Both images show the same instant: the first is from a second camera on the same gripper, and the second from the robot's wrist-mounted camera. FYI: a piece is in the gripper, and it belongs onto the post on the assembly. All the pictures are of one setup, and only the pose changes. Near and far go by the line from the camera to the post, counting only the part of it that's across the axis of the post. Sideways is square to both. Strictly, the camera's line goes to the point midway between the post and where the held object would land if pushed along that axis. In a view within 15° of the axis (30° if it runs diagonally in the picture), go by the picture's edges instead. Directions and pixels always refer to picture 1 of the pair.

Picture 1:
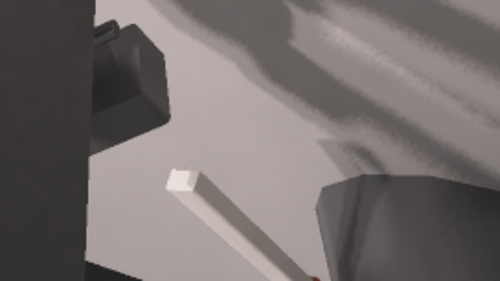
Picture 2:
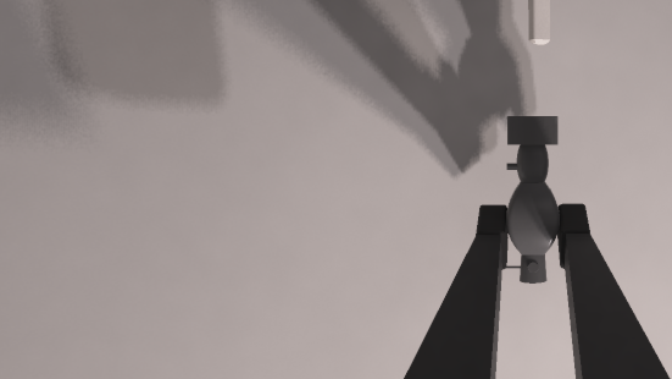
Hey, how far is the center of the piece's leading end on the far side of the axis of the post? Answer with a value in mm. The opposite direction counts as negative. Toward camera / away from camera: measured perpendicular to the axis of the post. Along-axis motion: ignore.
-1

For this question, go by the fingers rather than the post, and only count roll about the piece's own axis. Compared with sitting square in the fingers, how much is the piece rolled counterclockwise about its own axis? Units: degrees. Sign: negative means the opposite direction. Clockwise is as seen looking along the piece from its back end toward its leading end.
0
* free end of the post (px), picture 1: [179, 176]

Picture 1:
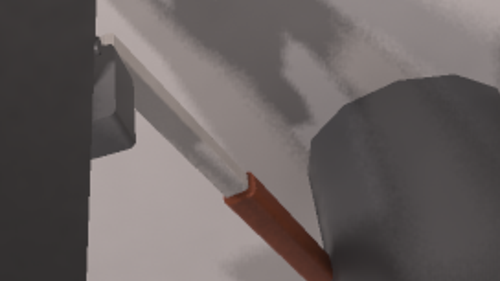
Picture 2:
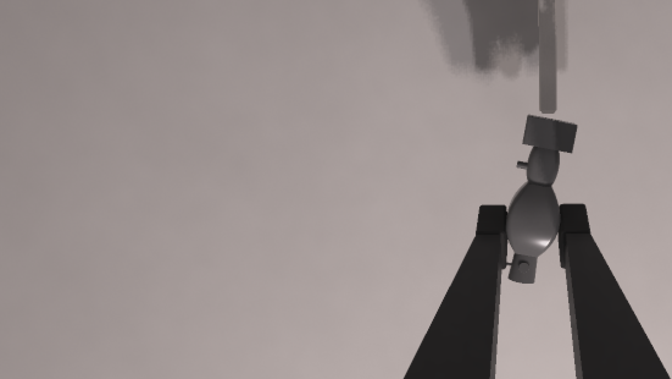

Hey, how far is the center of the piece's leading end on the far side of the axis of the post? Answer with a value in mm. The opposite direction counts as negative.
-17

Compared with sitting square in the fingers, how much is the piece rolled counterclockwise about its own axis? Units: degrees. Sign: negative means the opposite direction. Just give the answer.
0
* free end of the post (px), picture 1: [95, 43]

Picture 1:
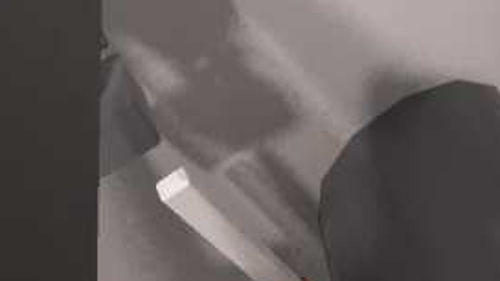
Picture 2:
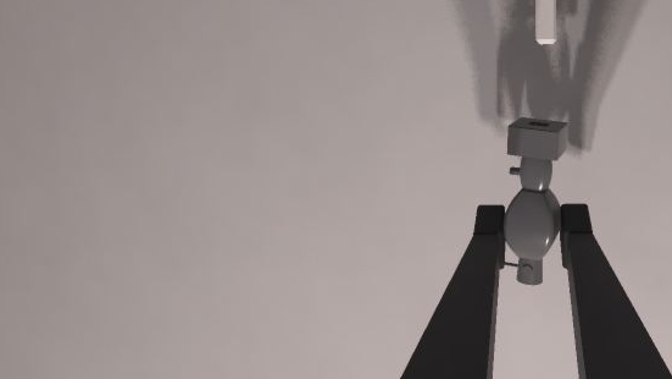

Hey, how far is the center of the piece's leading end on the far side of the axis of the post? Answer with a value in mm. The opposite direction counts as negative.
-8

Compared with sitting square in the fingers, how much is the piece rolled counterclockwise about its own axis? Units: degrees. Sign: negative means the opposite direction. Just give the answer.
+16
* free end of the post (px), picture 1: [169, 181]

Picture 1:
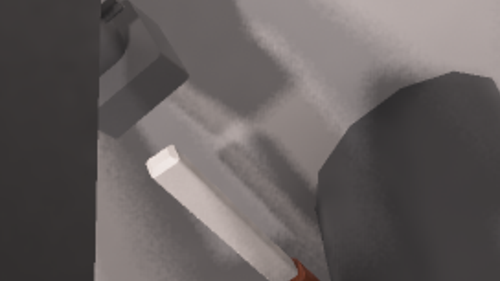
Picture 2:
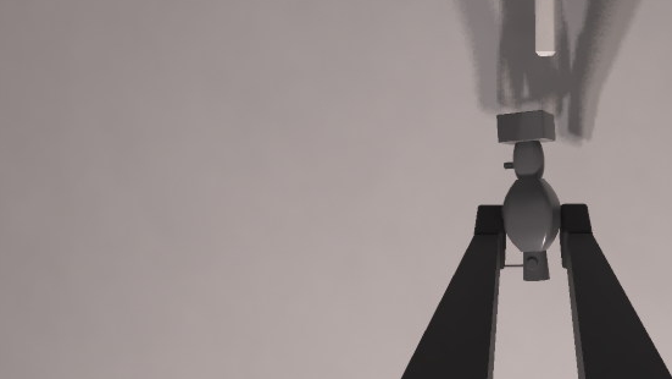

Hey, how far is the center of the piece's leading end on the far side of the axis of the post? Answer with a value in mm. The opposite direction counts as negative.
-2

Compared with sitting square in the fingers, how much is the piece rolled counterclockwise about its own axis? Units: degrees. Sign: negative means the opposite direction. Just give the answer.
+18
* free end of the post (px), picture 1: [159, 158]
